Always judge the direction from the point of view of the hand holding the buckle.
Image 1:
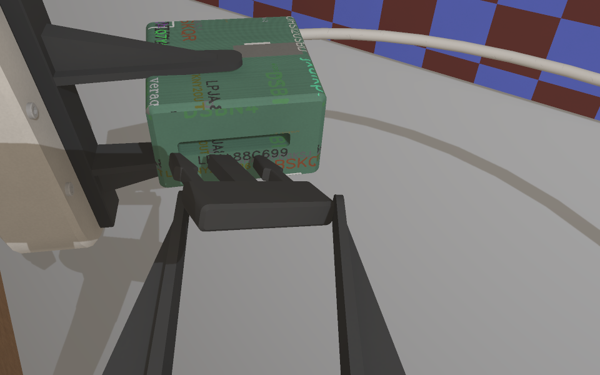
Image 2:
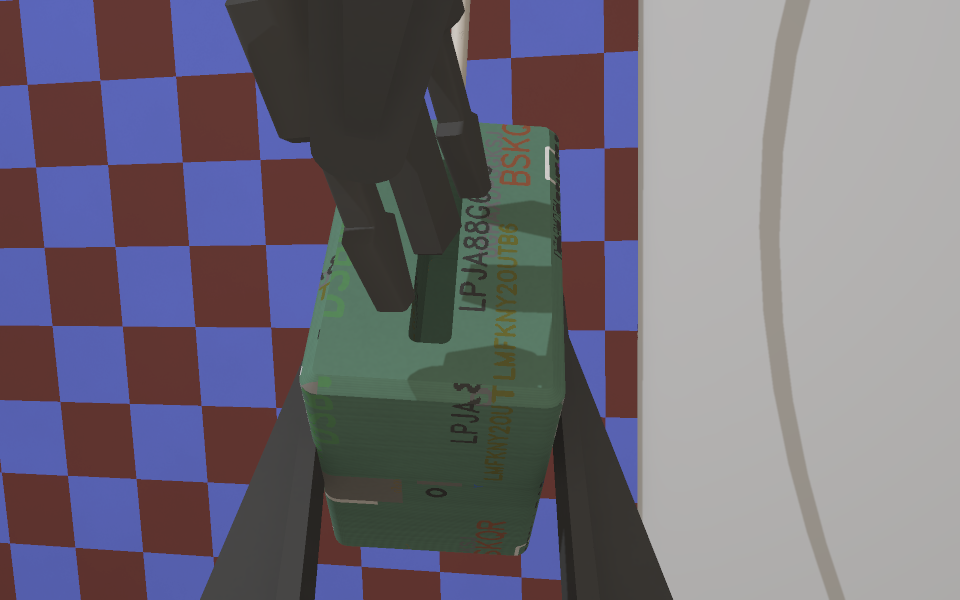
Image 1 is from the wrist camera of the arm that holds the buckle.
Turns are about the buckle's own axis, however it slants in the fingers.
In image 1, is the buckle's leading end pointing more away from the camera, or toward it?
Away
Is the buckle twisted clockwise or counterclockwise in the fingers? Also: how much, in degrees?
Clockwise, 9.9°
